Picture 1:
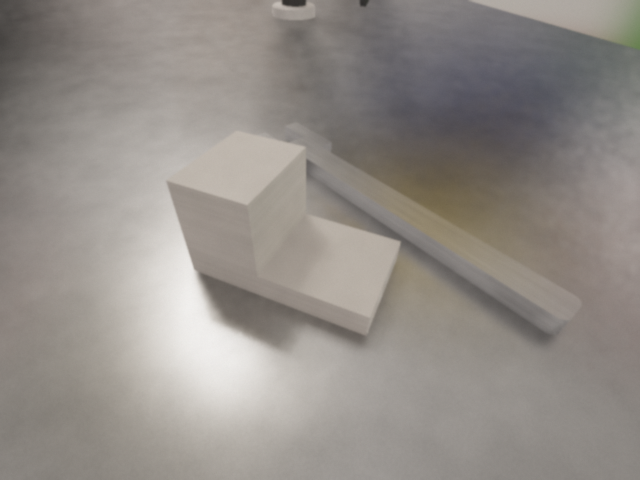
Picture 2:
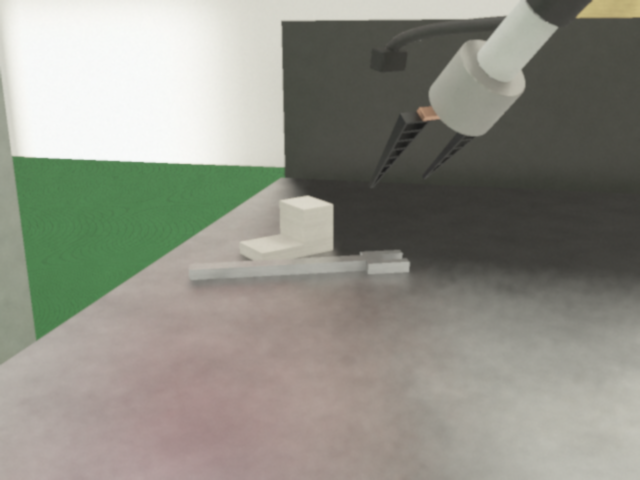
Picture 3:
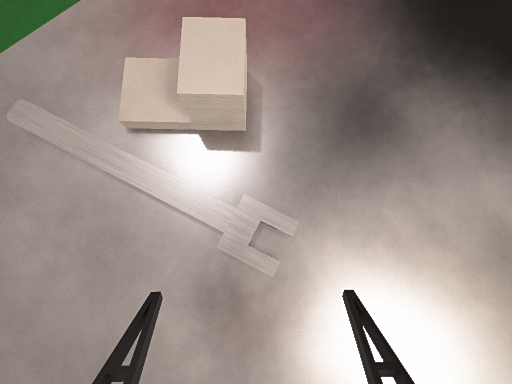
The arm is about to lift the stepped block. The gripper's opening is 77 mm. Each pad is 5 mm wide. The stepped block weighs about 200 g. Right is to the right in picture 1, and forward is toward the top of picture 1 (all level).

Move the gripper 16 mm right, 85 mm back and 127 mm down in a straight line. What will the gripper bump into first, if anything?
The wrench
